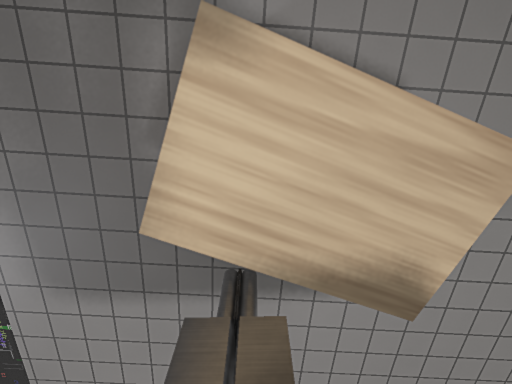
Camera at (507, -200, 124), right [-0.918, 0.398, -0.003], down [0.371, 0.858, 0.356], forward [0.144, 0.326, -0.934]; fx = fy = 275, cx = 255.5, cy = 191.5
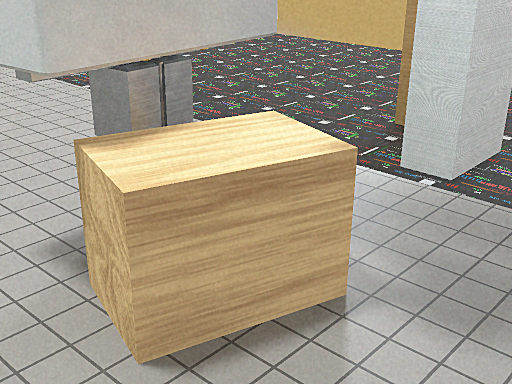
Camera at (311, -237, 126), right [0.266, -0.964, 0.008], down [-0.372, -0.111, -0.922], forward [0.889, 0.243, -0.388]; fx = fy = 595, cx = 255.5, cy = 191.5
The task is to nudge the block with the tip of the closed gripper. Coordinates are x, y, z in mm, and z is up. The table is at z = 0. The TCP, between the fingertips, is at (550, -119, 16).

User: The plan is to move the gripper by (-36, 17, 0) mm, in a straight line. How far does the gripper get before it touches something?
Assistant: All the way
